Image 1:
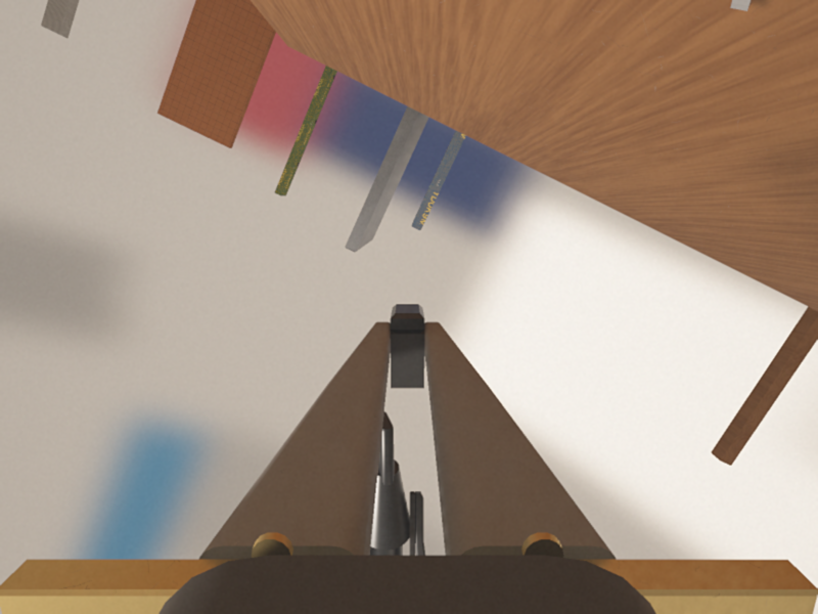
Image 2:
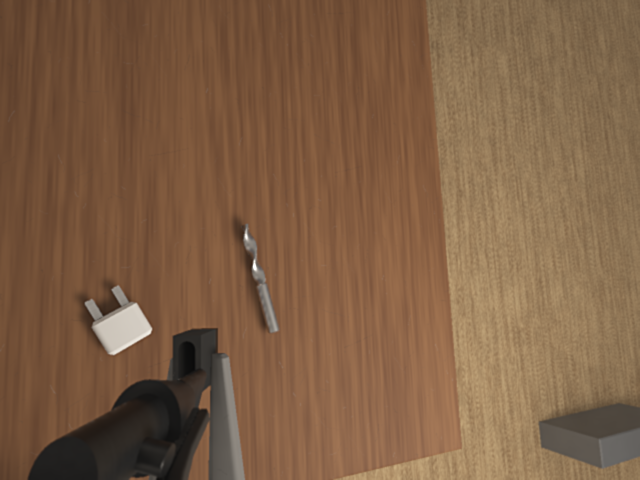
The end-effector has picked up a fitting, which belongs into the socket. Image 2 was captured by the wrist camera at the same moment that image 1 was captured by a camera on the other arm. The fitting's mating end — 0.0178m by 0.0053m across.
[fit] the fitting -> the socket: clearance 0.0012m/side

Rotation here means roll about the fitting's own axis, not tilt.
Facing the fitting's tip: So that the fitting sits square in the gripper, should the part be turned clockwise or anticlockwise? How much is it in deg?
14° clockwise
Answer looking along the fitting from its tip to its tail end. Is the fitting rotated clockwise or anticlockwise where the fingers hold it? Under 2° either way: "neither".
anticlockwise
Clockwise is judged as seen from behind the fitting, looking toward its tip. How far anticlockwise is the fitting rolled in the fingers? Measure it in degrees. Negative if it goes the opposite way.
-14
